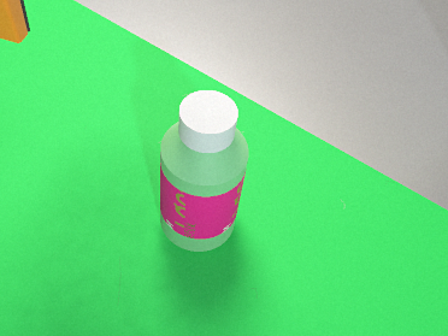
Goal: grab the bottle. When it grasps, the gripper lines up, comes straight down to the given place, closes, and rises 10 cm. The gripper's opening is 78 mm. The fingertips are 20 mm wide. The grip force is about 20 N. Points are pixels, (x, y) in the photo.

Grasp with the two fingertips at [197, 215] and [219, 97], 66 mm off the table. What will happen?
It's held firmly, and lifts cleanly.
